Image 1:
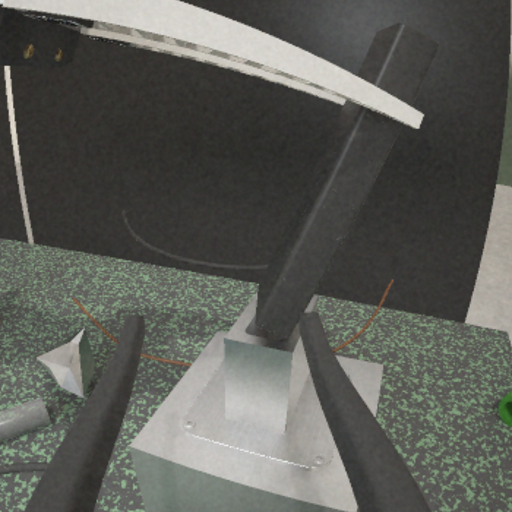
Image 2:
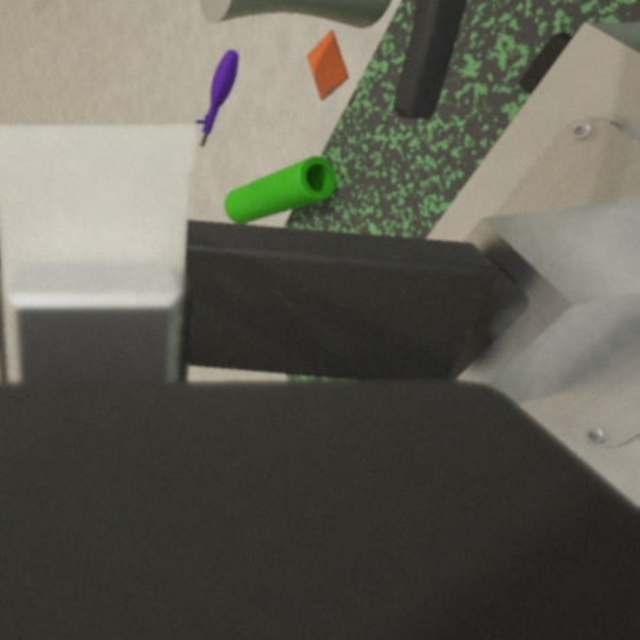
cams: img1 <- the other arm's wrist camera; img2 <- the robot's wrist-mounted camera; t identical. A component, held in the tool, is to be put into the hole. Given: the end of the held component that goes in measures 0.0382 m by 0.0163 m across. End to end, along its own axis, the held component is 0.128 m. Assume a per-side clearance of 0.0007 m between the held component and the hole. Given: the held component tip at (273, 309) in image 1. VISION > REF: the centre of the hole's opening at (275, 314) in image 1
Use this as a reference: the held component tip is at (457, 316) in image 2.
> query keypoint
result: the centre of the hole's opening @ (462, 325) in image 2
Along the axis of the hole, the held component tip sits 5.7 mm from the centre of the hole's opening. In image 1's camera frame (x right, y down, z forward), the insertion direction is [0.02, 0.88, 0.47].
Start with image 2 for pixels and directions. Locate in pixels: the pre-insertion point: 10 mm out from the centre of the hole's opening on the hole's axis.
(434, 331)
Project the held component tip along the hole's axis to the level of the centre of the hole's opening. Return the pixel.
(473, 313)
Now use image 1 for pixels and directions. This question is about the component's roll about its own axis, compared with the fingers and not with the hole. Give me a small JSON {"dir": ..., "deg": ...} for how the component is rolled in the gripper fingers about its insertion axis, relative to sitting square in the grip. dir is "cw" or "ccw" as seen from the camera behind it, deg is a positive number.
{"dir": "cw", "deg": 10}
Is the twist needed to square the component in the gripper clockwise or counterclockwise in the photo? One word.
counterclockwise
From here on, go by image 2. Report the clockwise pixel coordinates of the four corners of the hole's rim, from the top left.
(483, 252), (534, 302), (443, 392), (405, 344)
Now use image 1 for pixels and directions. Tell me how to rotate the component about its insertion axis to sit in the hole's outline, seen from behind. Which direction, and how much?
Clockwise, 16 degrees
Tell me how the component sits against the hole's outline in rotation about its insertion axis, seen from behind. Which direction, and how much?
Counterclockwise, 16 degrees
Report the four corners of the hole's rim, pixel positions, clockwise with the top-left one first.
(269, 292), (303, 298), (282, 341), (243, 333)
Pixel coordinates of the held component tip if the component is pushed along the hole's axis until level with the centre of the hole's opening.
(272, 320)
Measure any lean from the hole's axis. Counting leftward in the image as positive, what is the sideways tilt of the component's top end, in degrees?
-22°
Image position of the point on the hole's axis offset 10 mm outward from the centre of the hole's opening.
(276, 296)
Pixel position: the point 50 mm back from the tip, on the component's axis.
(322, 212)
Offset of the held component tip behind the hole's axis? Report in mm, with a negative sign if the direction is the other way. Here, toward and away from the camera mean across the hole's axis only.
-5
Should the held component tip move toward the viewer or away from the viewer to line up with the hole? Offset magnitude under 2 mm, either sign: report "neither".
away
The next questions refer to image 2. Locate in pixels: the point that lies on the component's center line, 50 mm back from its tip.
(269, 301)
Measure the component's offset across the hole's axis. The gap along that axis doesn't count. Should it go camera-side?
No.
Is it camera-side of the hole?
Yes.
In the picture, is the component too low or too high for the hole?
It's too high in the picture.
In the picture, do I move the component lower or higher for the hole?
Move it lower in the picture.
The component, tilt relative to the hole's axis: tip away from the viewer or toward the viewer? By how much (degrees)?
toward, 16 deg
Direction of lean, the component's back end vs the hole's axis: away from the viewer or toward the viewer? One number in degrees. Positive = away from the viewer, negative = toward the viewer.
+16
